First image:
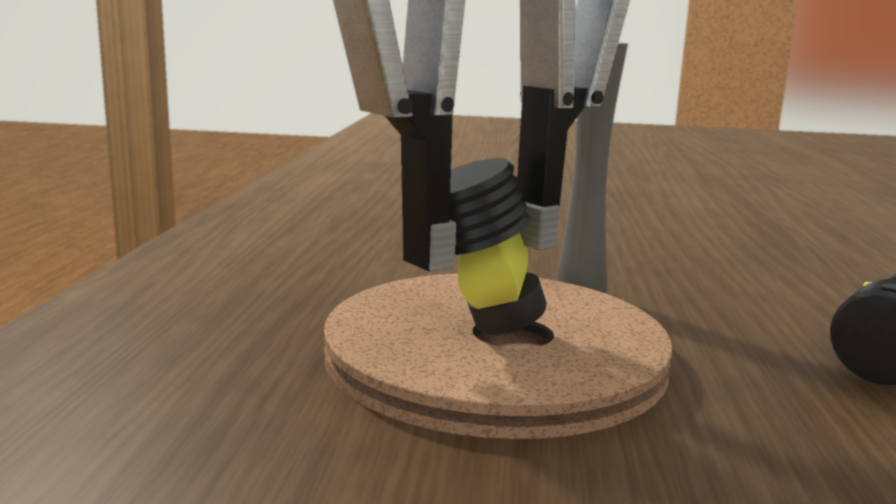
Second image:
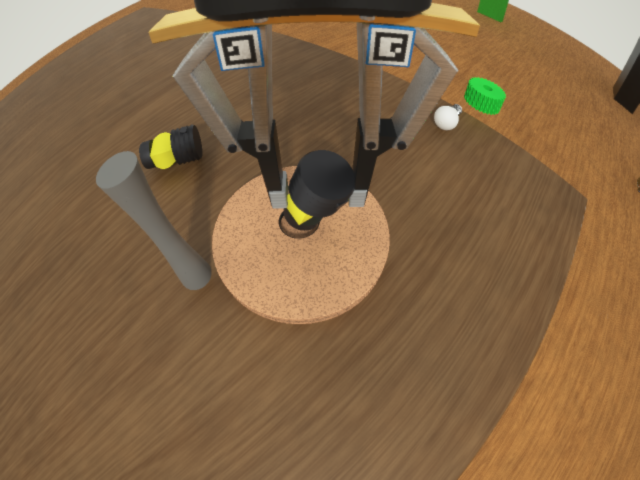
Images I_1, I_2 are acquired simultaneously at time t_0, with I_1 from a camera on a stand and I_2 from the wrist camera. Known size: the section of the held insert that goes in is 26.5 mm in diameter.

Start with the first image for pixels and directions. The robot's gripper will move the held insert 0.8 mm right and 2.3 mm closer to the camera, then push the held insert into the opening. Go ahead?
No. That move goes the wrong way. Tilt the held insert's top 21° right and 6° farther from the camera, pivoting on its tip. Move the held insert 0.8 mm right and 2.3 mm farther from the camera. Then guide it straight in.
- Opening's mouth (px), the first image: (513, 332)
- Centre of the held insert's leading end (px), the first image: (511, 315)
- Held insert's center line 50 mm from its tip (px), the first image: (466, 186)
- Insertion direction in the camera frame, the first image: [-0.03, 0.96, 0.28]
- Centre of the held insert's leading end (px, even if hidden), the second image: (301, 213)
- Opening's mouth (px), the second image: (299, 220)
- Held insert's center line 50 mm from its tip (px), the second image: (326, 177)
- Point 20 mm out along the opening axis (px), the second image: (297, 203)
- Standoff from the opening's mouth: 7.2 mm
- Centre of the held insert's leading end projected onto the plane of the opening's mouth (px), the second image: (302, 219)
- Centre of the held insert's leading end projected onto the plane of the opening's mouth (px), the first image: (510, 334)
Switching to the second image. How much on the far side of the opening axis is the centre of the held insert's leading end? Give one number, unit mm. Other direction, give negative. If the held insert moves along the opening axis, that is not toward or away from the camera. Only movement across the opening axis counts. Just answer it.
0.9
